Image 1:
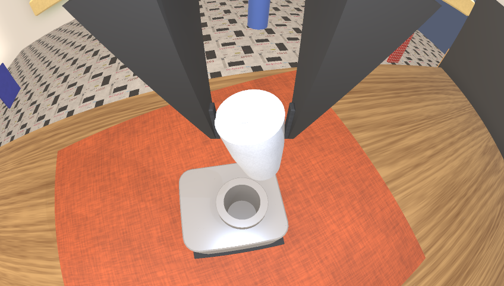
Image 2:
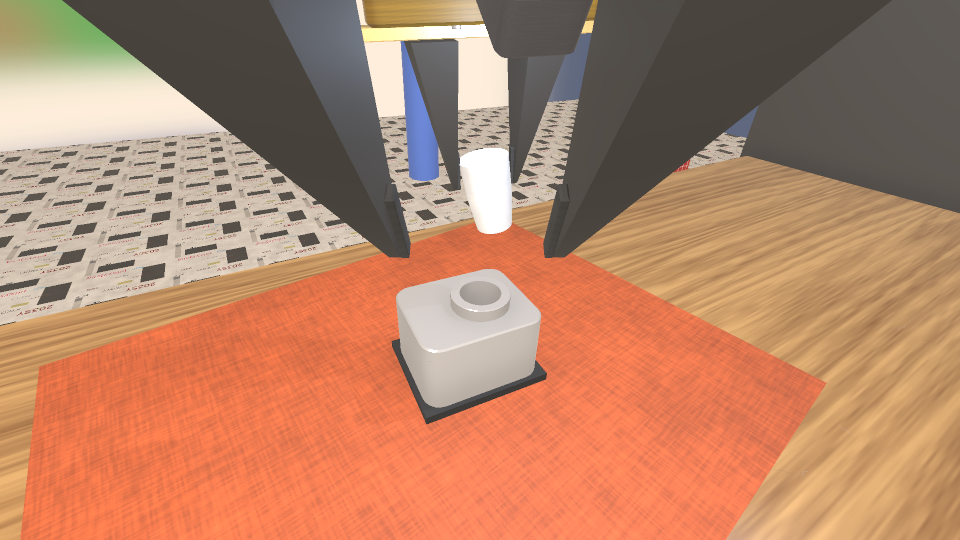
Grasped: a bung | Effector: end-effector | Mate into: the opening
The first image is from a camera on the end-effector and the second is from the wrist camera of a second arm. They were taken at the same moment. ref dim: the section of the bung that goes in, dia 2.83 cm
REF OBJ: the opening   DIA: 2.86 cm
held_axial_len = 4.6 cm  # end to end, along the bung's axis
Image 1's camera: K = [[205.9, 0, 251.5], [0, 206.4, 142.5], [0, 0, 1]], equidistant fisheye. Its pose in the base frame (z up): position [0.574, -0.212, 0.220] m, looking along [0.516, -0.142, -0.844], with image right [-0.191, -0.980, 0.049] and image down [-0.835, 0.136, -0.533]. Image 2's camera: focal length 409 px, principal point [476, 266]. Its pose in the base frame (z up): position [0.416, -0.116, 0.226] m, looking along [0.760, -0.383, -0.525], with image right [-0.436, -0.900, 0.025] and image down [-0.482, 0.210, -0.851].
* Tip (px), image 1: [261, 162]
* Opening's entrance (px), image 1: [242, 201]
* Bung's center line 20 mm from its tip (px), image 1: [257, 146]
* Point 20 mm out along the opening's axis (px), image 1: [242, 193]
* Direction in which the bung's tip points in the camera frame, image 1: [0.15, 0.52, 0.84]
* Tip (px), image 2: [494, 224]
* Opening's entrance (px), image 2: [480, 292]
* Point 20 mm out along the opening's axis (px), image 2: [481, 267]
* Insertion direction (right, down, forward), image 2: [-0.03, 0.85, 0.52]
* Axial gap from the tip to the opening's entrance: 44 mm
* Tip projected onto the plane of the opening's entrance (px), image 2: [491, 281]
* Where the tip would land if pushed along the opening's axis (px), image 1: [256, 187]
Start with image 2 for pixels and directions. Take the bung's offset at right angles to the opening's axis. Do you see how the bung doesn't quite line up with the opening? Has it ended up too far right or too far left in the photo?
It's ended up too far right.
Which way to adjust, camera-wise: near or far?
Near.
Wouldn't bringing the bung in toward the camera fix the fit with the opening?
Yes
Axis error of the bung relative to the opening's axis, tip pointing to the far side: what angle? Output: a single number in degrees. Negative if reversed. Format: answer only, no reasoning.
4
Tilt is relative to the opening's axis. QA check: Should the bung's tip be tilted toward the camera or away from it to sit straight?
The tip should be tilted 4° toward the camera.
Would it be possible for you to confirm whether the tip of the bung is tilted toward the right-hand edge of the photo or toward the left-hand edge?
It is tilted toward the right-hand edge.
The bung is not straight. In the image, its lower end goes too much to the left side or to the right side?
right
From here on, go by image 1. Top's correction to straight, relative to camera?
2° away from the camera.
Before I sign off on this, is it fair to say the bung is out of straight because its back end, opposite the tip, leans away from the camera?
No
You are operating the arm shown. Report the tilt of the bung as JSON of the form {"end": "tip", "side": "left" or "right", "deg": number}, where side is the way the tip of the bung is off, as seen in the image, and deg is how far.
{"end": "tip", "side": "right", "deg": 11}
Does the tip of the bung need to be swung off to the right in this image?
No.
